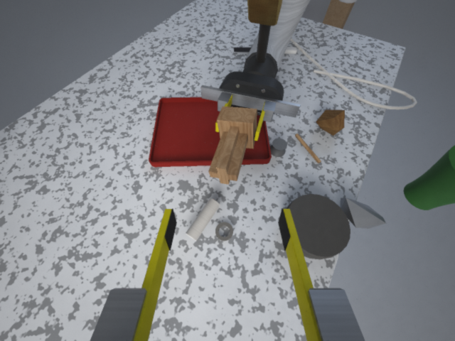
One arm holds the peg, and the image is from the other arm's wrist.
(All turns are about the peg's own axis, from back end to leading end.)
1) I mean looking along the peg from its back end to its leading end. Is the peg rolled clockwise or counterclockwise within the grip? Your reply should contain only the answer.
Clockwise

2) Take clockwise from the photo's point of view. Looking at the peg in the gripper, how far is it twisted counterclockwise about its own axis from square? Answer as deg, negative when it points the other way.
8

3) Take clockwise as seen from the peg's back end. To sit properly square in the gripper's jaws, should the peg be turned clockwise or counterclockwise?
Counterclockwise

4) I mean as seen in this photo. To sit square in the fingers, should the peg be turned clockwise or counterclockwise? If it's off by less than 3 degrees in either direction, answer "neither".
Clockwise
